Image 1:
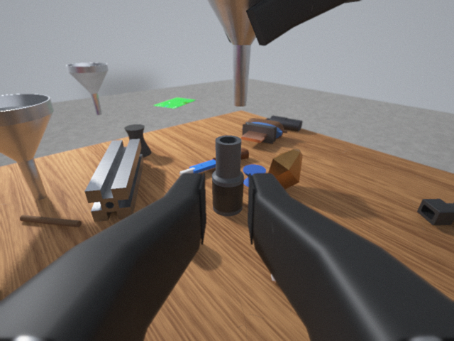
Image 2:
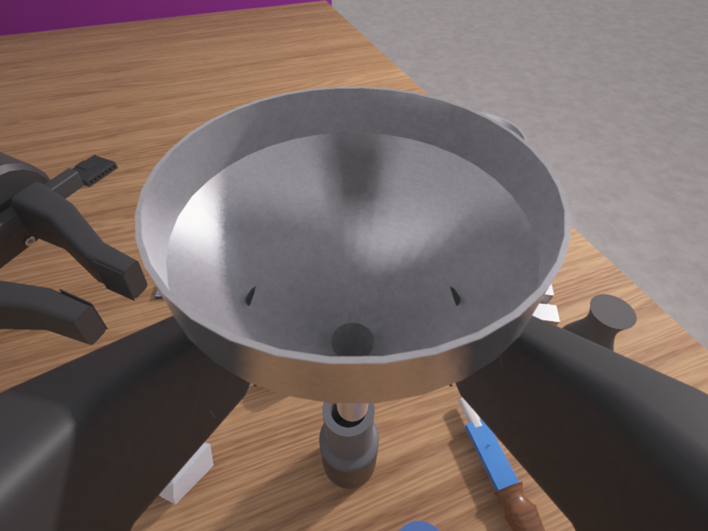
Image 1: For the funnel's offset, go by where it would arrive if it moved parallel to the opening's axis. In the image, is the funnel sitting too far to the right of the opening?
Yes
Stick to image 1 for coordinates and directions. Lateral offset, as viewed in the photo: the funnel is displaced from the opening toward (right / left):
Right
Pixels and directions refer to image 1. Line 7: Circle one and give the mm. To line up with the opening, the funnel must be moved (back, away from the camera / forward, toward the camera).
Forward, toward the camera, 5.0 mm
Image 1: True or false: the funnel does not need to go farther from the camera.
True
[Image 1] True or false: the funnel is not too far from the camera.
False
